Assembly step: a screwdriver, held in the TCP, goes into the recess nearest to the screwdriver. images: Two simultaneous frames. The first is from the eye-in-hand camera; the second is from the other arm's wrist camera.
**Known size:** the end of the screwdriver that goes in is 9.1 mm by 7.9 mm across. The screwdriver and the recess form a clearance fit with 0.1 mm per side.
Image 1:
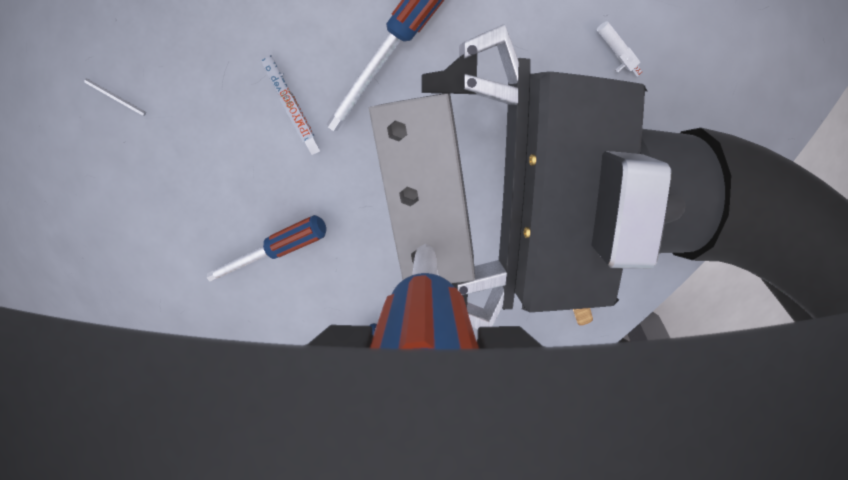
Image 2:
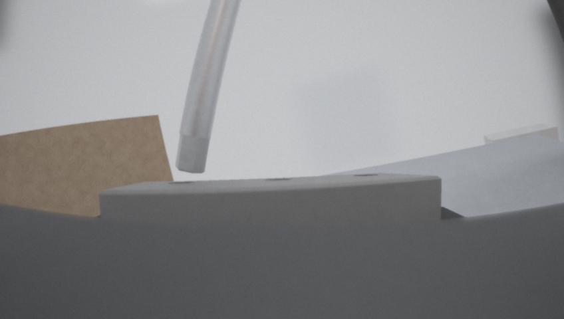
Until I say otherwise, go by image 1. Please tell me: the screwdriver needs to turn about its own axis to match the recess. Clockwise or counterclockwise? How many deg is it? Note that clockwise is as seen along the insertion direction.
Counterclockwise, 9°
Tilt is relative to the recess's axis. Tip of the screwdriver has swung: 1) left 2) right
1
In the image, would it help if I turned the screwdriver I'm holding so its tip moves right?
Yes
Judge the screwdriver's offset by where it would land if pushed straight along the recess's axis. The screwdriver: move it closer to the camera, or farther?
Farther
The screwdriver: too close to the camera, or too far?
Too close
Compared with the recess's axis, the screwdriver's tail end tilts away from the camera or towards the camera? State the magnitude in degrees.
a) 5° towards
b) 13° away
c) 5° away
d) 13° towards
d
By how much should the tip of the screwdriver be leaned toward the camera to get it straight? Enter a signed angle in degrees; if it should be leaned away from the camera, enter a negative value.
13°
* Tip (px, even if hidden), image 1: (425, 253)
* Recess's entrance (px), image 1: (420, 257)
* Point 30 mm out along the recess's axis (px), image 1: (412, 287)
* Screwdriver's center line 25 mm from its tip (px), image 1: (425, 264)
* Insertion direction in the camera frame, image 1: [0.09, -0.36, 0.93]
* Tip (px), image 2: (189, 170)
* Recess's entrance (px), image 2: (181, 182)
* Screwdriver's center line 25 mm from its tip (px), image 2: (205, 84)
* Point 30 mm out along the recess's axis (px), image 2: (180, 84)
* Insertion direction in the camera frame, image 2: [0.03, 1.00, -0.01]
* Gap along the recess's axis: 3.6 mm
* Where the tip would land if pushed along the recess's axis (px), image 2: (189, 183)
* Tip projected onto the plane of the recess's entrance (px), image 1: (426, 250)
